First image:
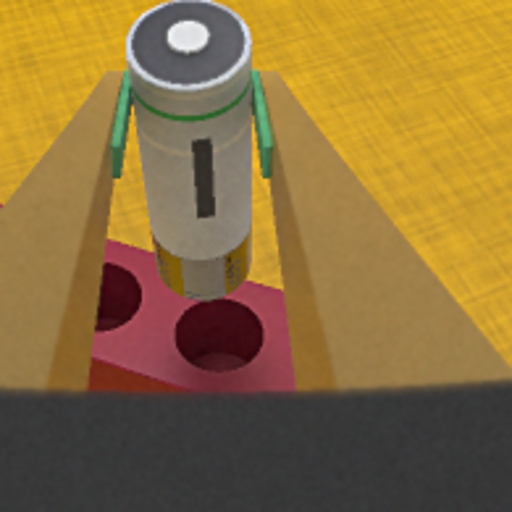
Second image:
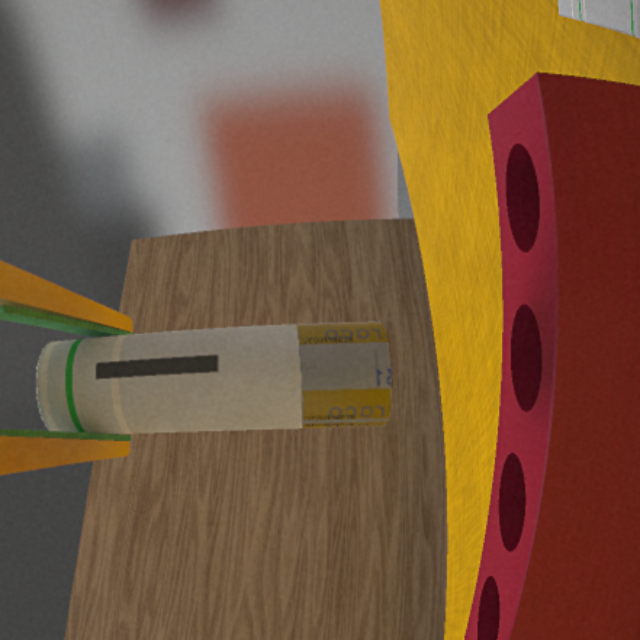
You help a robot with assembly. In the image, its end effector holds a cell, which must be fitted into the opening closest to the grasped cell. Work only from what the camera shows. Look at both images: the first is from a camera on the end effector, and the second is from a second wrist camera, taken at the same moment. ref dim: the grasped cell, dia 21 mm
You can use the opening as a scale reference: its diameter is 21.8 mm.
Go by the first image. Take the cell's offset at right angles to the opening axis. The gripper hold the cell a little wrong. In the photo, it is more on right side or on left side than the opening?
Left side

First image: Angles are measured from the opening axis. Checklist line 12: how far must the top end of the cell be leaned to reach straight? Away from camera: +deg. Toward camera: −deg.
6°

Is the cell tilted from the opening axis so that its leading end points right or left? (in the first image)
Right

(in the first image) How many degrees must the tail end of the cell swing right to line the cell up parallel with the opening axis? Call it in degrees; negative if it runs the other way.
2

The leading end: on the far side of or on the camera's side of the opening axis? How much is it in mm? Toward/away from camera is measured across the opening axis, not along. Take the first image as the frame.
0.3 mm to the camera's side

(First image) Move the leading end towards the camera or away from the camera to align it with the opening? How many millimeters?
0.3 mm away

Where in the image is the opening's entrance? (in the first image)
[219, 334]

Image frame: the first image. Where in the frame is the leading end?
[203, 259]

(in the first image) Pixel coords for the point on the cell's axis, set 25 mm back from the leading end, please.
[199, 195]

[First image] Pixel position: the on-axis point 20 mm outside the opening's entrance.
[219, 287]

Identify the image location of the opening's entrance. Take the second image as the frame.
[525, 357]

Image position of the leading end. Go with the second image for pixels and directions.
[383, 373]

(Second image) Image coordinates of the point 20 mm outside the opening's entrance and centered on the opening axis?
[434, 356]

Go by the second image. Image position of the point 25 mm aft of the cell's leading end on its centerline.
[261, 377]

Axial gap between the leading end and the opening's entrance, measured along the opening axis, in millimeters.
31.0 mm

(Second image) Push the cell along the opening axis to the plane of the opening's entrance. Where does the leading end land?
[526, 375]

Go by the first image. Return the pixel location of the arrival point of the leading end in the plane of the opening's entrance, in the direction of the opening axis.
[204, 335]

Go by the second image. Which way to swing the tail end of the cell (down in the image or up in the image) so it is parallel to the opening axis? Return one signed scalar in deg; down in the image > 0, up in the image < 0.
-1
